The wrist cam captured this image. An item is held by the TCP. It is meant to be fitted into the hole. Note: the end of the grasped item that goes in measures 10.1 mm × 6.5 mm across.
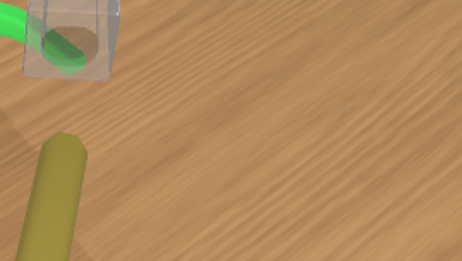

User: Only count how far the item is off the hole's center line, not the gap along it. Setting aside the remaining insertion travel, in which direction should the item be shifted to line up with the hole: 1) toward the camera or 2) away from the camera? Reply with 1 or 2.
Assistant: 1
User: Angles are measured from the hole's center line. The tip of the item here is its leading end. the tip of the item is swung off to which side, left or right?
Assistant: right
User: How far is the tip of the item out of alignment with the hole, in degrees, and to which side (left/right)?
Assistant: 7 degrees, right
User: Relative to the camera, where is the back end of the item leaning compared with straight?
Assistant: Away from the camera
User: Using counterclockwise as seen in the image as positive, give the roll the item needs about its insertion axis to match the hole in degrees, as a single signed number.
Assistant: 5
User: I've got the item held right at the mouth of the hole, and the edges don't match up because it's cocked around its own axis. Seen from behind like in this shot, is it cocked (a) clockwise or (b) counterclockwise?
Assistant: a
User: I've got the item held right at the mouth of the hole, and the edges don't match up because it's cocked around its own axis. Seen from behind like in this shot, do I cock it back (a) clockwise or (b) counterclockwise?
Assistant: b
